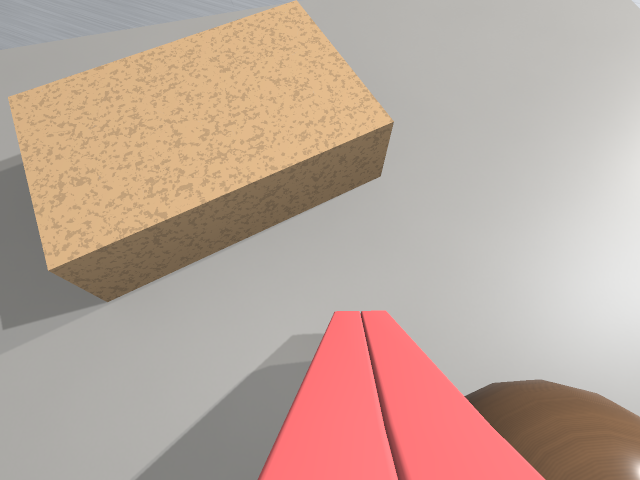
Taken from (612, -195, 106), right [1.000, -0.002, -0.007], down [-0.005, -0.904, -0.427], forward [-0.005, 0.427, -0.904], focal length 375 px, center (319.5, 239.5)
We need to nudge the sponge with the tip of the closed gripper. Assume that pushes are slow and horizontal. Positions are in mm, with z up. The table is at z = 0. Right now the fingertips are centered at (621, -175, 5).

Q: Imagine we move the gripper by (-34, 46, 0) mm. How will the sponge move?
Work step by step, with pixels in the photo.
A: The push goes from (359, 334) to (245, 188).
In the photo, it goes mostly up.
The center of mass is at (209, 139). Projected to the push's height, it's at (215, 155).
The push's line passes through the center of mass.
Pushing up, through the center of mass, slides it with almost no turn.
Answer: It slides along with almost no turn.
